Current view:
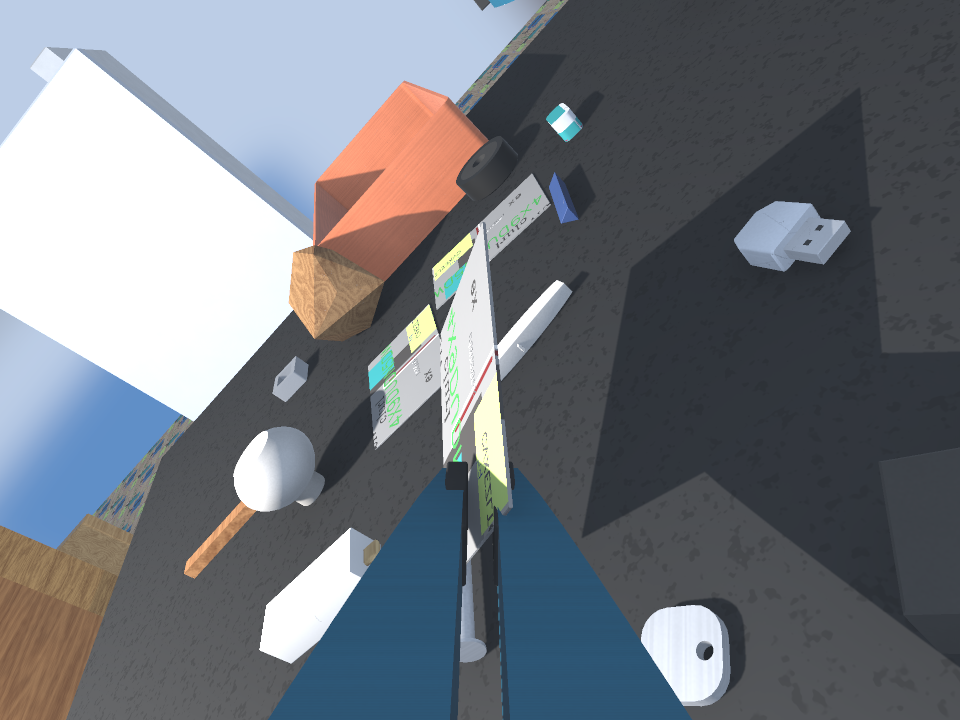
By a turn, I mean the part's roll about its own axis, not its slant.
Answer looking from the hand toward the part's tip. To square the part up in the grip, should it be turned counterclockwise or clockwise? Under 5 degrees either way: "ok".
counterclockwise

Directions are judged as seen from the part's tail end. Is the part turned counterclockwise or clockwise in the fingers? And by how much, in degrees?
clockwise, 16 degrees

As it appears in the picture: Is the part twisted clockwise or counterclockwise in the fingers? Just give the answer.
clockwise
